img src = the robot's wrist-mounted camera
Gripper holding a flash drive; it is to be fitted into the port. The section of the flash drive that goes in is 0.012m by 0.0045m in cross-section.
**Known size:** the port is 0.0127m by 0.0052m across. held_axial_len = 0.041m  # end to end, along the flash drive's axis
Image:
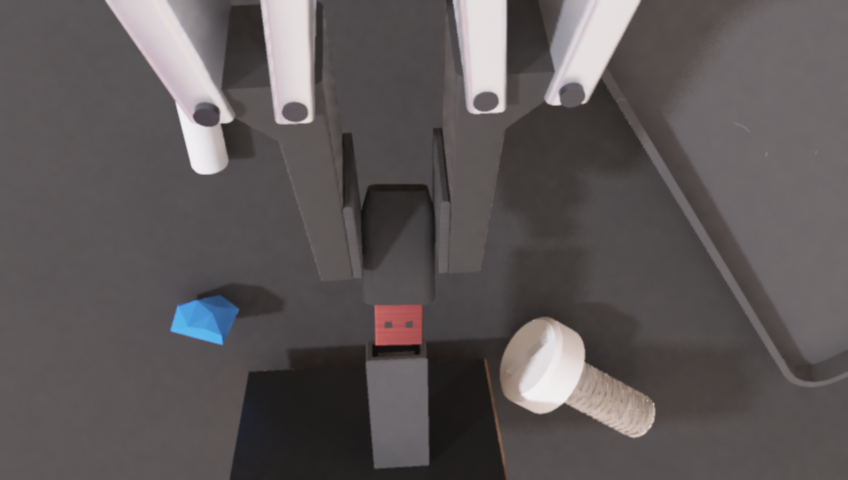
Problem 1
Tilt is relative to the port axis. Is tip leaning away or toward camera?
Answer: toward
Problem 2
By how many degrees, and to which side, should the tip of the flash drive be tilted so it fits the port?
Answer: 2° to the right
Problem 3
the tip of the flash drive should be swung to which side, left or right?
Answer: right
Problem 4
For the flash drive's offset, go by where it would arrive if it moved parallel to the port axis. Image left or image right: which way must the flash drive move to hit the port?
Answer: Image left
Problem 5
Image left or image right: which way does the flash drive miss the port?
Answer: Image right
